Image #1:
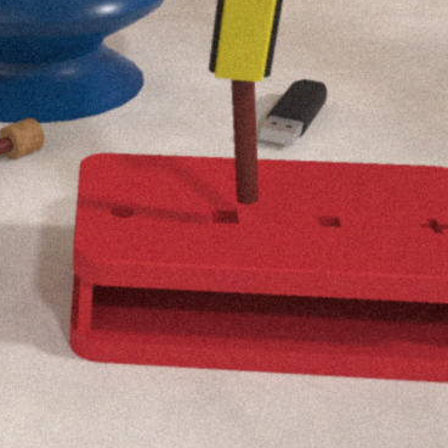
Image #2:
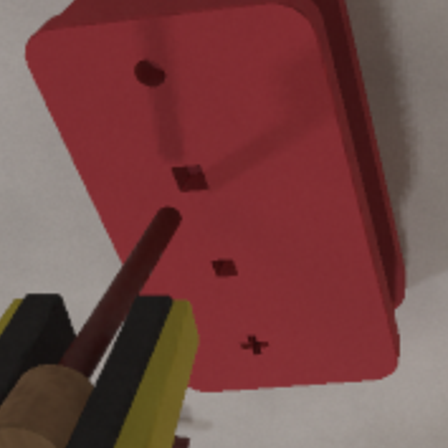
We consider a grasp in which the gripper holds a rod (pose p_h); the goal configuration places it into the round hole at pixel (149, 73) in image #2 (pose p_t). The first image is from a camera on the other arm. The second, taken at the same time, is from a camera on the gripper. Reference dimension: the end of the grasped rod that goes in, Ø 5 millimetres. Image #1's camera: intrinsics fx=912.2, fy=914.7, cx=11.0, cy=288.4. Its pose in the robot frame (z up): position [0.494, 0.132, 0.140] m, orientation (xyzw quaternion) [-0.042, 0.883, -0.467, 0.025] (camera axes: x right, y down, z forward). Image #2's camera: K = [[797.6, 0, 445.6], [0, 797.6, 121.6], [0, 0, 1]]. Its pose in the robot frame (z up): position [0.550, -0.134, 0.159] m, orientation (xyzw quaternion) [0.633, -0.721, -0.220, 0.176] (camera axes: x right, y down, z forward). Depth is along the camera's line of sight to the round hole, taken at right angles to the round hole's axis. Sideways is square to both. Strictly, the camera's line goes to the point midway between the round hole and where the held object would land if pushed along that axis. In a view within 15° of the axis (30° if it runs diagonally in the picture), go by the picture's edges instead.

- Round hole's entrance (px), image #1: (122, 212)
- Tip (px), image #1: (247, 199)
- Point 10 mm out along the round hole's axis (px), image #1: (125, 175)
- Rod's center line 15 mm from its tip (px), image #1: (245, 139)
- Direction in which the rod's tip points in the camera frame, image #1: [0.16, 0.86, 0.49]
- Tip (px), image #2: (169, 217)
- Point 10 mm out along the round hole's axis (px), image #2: (130, 101)
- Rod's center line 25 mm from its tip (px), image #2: (124, 290)
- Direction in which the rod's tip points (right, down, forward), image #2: [-0.01, -0.39, 0.92]
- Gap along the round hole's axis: 6.9 mm
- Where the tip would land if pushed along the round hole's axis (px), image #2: (179, 196)
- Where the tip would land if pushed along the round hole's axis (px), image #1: (243, 225)
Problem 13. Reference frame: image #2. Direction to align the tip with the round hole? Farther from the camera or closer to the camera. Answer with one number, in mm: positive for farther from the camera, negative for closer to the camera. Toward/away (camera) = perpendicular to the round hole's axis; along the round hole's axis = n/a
-24.0
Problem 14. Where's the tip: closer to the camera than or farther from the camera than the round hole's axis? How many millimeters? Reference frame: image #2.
24.0 mm farther
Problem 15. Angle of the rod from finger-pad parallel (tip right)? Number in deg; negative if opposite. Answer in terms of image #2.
-2
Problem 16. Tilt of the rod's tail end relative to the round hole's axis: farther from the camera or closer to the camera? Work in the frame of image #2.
Closer
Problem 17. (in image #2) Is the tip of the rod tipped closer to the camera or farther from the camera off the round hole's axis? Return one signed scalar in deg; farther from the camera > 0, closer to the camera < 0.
10
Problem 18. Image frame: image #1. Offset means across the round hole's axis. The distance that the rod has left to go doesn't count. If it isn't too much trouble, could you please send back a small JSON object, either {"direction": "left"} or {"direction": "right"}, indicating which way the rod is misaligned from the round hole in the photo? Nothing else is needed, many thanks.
{"direction": "right"}
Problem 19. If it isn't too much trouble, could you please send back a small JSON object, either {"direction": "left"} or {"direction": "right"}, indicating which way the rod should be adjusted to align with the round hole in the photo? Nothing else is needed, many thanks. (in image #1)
{"direction": "left"}
